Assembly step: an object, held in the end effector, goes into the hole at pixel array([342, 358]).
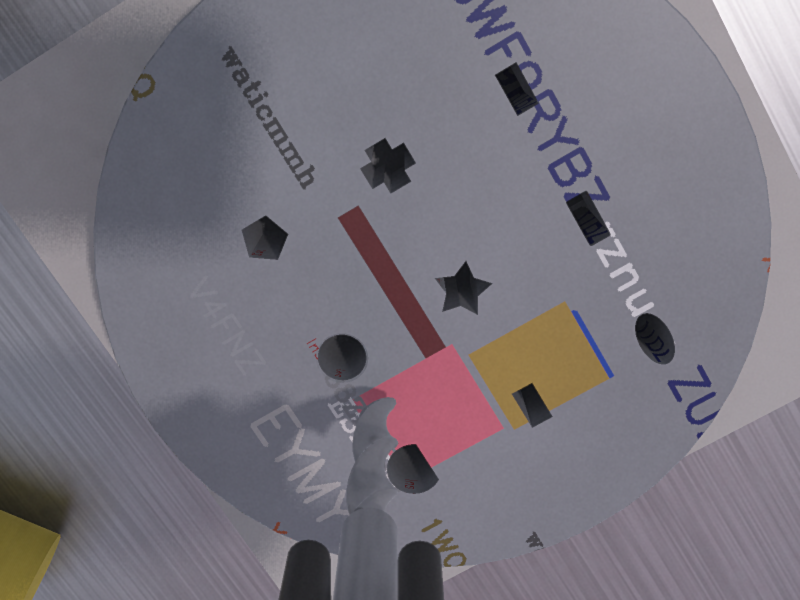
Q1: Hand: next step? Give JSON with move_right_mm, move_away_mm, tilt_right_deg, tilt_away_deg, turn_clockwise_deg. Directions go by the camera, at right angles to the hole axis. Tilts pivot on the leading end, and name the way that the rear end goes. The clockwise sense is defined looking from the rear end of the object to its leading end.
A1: {"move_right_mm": -7.0, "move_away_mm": -6.7, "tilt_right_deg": 0, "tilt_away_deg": 3, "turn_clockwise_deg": 0}
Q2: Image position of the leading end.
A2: [377, 409]
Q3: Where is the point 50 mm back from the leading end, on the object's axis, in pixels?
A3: [368, 552]
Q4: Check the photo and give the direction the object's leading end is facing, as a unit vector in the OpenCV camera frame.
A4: [0.00, -0.24, 0.97]
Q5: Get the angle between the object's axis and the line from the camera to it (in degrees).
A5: 20 degrees
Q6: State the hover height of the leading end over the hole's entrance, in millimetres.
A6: 5.1 mm
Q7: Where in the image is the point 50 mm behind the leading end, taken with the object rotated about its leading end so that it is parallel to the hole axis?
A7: [368, 570]
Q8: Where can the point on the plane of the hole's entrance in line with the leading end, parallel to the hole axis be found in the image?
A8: [378, 398]
